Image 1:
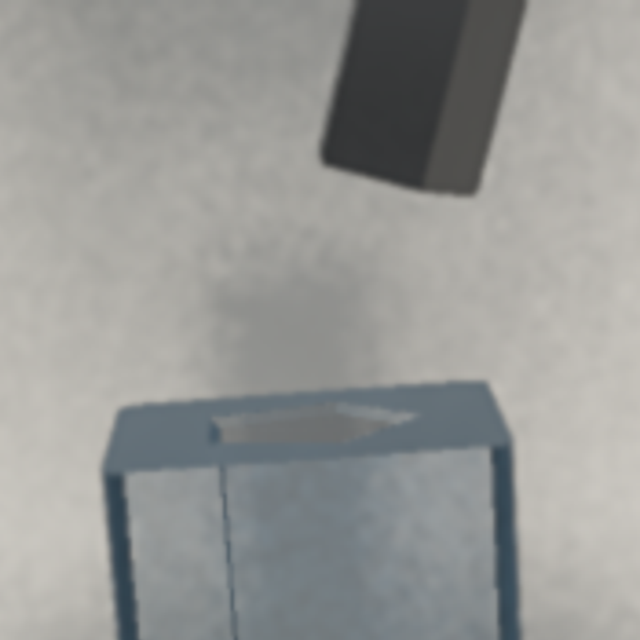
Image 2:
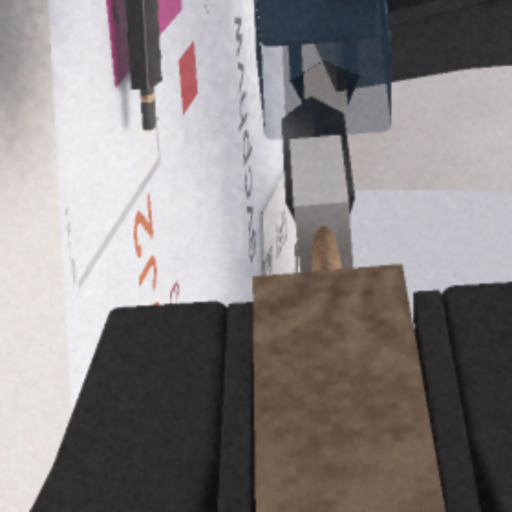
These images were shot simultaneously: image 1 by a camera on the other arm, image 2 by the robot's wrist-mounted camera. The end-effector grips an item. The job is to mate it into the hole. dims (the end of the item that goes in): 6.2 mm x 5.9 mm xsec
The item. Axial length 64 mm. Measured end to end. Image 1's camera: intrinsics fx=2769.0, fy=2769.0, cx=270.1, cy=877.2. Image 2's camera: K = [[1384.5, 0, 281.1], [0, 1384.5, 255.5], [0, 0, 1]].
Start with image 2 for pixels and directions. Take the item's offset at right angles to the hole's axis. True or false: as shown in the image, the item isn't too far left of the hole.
False
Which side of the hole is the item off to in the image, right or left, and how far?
Left, 1.5 mm
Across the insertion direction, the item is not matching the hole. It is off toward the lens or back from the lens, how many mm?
Toward the lens, 3.6 mm.
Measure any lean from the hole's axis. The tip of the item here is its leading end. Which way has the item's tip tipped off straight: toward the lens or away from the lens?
Away from the lens, by 17.5°.
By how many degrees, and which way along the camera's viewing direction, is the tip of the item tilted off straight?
17.5° away from the camera
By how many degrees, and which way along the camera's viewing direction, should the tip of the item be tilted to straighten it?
17.5° toward the camera
